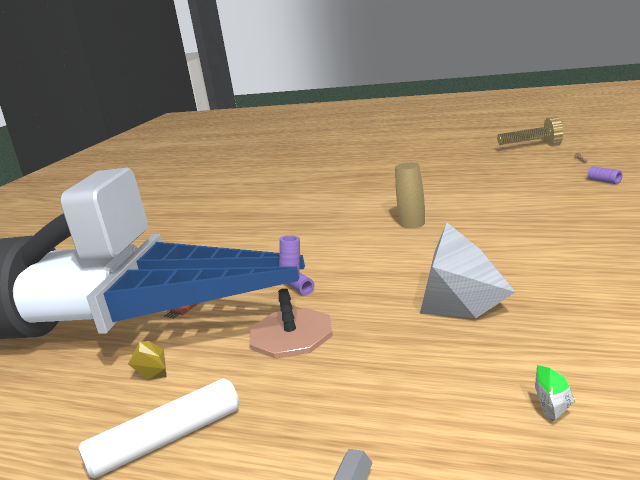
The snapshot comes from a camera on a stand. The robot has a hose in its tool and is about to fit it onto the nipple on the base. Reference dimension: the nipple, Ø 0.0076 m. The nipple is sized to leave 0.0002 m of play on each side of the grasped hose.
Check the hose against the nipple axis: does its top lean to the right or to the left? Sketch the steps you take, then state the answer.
Bottom at [289, 279]
20 mm back along its center line: [289, 247]
If it were straight, that would be at [283, 247]
The difference has a component of 6.0 px to the right
At about 1.74 px/mm, that's 6.0 / 1.74 = 3.4 mm
Its top leans asin(3.4 / 20) = 10° that way, so its bottom points to the left
Answer: Right
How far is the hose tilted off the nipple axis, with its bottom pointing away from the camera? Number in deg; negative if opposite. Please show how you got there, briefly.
Bottom at [289, 279]
20 mm back along its center line: [289, 247]
If it were straight, that would be at [283, 247]
The difference has a component of 0.3 px further from the camera
At about 0.66 px/mm, that's 0.3 / 0.66 = 0.5 mm
Its top leans asin(0.5 / 20) = 1° that way, so its bottom points nearer to the camera
Answer: -1
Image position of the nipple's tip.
[283, 290]
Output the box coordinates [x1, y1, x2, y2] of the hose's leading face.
[279, 275, 299, 283]
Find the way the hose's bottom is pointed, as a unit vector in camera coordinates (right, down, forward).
[-0.03, 0.94, 0.34]
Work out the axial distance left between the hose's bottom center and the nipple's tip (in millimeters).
8.5
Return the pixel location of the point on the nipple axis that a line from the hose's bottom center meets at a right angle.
[280, 277]
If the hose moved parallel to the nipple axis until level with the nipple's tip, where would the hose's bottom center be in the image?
[291, 292]
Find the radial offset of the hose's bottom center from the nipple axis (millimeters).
6.2
